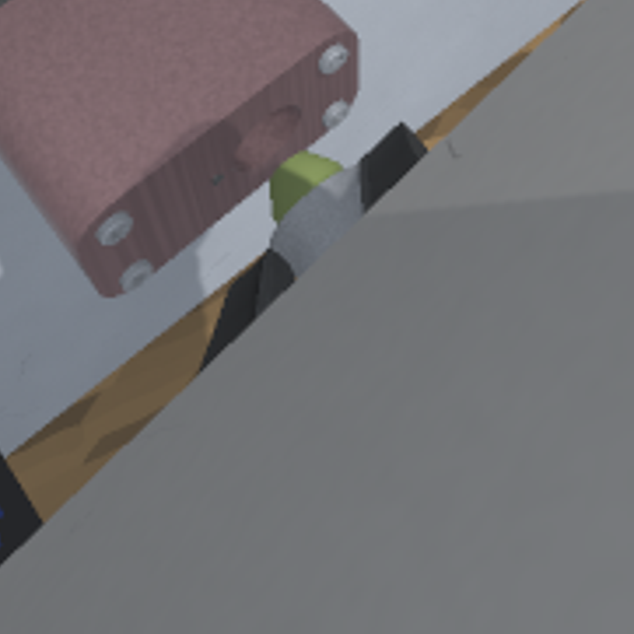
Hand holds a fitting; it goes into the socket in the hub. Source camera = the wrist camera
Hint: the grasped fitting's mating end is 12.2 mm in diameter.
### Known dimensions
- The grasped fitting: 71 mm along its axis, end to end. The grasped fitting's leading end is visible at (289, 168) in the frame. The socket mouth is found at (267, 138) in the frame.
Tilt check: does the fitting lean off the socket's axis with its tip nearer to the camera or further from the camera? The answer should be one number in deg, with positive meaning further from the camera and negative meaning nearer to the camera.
-3
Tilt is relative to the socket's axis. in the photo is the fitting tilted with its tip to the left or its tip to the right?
right
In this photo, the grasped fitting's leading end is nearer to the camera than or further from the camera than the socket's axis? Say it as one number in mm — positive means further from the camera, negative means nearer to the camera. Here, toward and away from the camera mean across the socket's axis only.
-1.4
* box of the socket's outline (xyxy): [232, 104, 301, 171]
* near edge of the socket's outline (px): (256, 125)
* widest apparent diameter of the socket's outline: 90 px
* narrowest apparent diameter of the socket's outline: 33 px
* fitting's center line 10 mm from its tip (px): (330, 221)
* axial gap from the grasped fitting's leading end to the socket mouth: 6.3 mm
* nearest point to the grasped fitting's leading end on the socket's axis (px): (294, 168)
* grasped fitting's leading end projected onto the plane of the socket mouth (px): (262, 138)
